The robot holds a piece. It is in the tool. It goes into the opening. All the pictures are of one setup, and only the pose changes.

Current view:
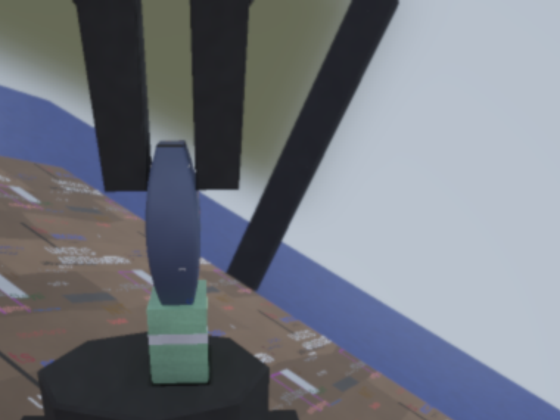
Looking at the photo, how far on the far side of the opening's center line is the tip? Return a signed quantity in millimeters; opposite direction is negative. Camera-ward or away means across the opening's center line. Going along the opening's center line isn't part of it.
0.0

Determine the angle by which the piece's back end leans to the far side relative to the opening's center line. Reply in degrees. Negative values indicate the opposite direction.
0

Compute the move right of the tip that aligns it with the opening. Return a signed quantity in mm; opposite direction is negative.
0.0

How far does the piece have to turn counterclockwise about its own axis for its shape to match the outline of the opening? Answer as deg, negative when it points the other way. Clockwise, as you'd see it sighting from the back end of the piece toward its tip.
0

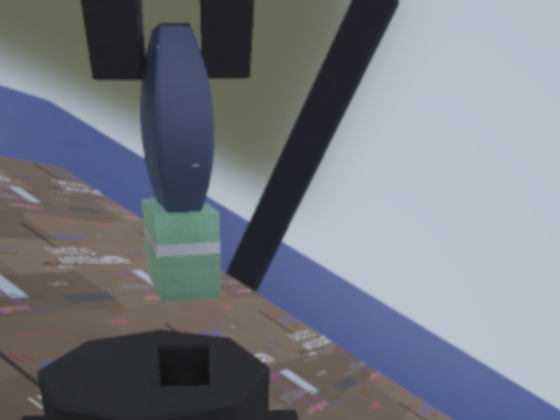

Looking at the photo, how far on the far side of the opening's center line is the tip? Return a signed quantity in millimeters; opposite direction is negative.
-2.5

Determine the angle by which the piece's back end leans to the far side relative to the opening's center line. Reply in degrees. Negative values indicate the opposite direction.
0

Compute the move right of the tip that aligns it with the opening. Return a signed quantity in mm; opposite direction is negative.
-0.8

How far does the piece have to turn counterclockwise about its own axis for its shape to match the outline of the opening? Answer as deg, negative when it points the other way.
-11

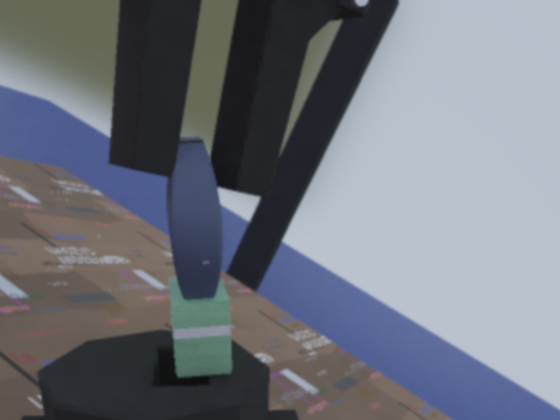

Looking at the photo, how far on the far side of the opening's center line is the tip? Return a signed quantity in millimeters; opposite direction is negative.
2.8

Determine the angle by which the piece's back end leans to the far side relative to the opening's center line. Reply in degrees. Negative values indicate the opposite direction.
0

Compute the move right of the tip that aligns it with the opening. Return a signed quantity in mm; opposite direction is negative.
-5.2

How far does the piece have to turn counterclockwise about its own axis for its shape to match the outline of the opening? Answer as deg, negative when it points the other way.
-4

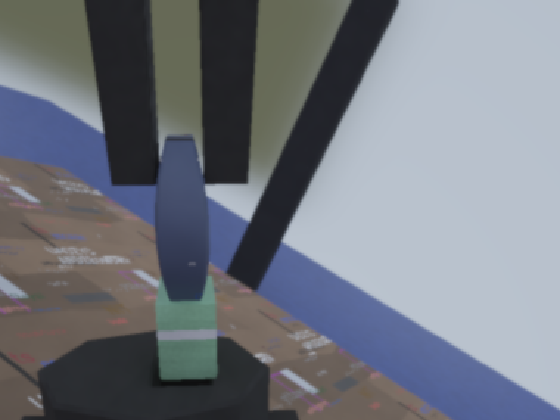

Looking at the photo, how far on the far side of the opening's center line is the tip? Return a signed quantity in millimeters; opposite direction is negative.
-0.7

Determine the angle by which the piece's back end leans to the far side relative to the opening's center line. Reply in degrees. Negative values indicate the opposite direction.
0

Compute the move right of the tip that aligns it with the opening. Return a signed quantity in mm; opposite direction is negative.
-1.9

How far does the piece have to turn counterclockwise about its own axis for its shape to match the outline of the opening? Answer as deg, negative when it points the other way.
-1

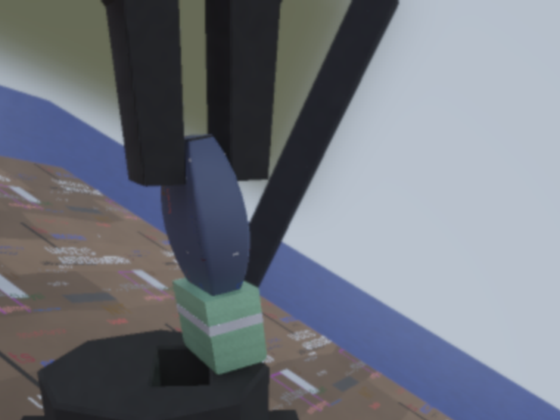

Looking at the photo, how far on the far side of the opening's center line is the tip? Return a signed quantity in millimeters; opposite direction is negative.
3.4

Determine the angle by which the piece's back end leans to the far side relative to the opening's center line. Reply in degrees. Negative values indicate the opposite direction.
0

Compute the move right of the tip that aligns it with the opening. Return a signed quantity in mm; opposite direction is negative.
-11.5

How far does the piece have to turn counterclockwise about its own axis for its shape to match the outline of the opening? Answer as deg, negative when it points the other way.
-20

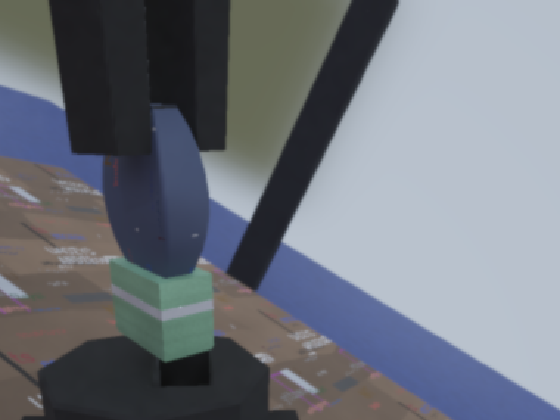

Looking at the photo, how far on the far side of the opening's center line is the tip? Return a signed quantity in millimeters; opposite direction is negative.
-1.9

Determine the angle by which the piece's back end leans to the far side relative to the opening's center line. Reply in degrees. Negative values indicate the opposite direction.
-2

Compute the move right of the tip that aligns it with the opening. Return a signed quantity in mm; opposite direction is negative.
4.6

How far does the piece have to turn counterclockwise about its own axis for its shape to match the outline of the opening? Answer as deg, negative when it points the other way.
-32

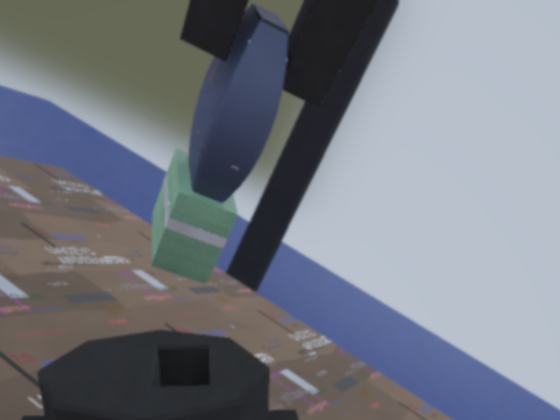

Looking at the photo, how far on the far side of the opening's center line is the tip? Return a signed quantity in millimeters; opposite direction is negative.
5.5

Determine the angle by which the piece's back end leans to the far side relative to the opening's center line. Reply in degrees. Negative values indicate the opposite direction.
-15

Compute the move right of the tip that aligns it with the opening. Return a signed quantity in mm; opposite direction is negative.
-0.1

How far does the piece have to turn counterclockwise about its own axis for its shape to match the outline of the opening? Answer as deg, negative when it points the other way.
-6
